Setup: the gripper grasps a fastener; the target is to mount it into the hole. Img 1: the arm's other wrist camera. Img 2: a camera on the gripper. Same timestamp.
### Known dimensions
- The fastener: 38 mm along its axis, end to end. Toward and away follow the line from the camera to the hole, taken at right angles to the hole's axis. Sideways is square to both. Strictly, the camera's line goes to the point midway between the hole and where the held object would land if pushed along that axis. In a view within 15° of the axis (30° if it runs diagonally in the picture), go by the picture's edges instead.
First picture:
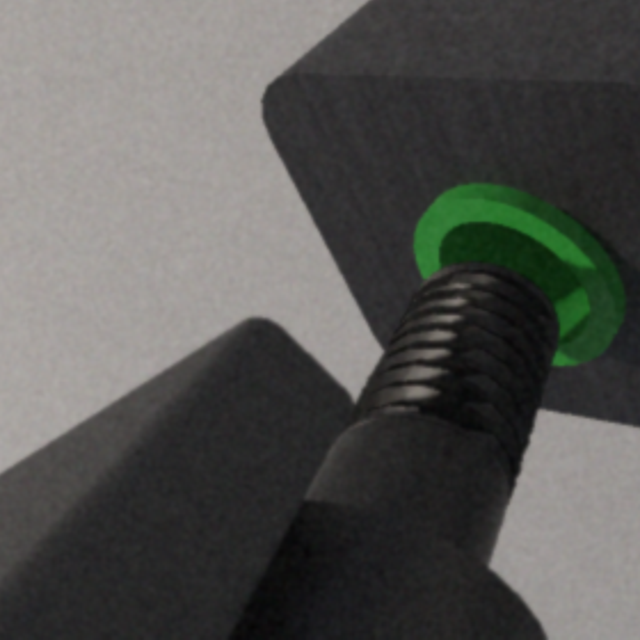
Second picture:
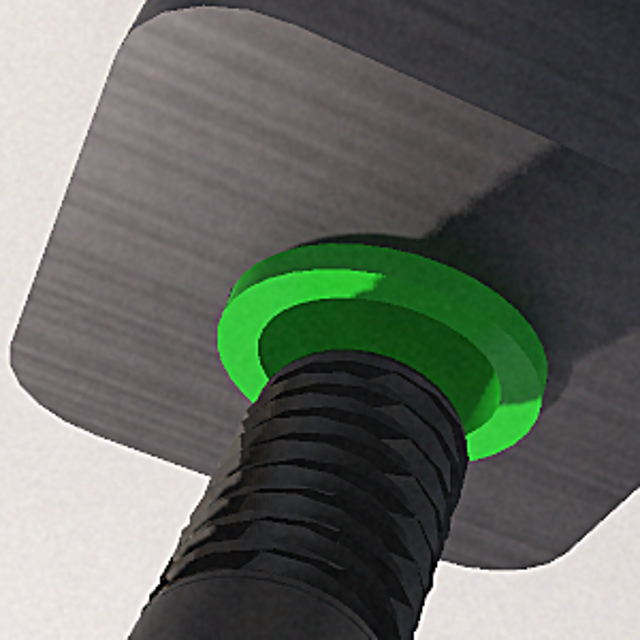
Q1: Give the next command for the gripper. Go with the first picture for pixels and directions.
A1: Tilt the fastener's back end 8° to the left and 17° further from the camera, pivoting on its leading end. Then push it straight in.
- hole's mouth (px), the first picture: [512, 286]
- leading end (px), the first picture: [487, 320]
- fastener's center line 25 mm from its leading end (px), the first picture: [365, 607]
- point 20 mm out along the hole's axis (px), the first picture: [364, 501]
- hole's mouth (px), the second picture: [379, 374]
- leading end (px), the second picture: [361, 434]
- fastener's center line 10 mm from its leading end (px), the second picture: [305, 570]
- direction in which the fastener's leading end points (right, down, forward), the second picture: [0.09, -0.44, 0.89]
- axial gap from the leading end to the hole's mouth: 3.7 mm
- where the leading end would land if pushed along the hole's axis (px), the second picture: [379, 377]
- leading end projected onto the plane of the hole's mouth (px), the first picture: [510, 286]

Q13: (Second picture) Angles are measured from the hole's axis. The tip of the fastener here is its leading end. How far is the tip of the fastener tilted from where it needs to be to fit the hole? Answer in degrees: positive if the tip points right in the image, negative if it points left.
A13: +4°

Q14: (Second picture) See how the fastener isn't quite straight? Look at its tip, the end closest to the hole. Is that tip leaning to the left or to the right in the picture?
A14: Right
